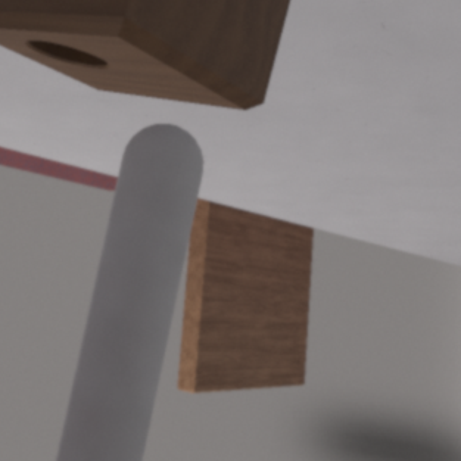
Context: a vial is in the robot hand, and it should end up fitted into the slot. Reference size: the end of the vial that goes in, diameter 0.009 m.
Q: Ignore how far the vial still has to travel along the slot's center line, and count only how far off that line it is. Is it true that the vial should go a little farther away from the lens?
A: Yes
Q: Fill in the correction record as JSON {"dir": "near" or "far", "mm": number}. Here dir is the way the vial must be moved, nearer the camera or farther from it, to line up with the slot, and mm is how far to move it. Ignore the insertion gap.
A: {"dir": "far", "mm": 15.1}
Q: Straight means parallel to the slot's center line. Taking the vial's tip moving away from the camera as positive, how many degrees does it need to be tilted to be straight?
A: -3.8°
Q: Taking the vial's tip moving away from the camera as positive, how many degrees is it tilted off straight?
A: 3.8°
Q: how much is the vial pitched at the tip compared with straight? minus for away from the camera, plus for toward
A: -3.8°
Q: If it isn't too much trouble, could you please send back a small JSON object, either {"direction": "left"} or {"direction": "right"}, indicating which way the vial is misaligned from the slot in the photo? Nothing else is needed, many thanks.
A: {"direction": "right"}
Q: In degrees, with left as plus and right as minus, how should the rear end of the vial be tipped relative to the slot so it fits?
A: +2.2°
